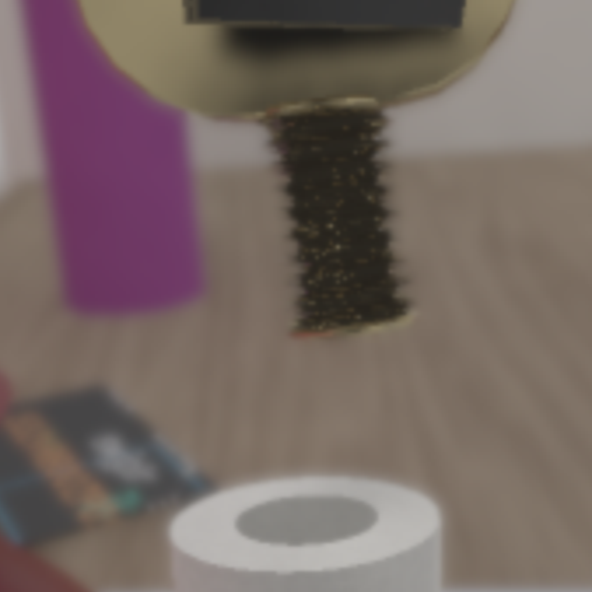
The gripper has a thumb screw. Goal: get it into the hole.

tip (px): (354, 329)
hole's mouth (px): (307, 518)
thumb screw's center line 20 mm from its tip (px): (316, 48)
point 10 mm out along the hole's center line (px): (303, 385)
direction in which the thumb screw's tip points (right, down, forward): [0.12, 0.99, 0.10]
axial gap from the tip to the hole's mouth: 13.7 mm
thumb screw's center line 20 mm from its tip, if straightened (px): (348, 44)
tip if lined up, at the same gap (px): (301, 334)
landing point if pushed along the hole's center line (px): (358, 511)

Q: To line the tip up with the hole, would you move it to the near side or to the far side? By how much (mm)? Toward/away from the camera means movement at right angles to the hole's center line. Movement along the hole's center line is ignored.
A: near side, 1.0 mm

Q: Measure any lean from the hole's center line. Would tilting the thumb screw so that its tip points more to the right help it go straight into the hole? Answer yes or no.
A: no

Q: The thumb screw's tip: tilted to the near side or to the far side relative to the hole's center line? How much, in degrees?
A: near side, 6 deg

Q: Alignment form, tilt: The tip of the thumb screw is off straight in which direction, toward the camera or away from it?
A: The tip is off straight by 6° toward the camera.

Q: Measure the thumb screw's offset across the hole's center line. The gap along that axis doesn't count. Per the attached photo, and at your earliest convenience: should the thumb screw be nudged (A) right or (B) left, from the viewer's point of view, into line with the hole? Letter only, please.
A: B
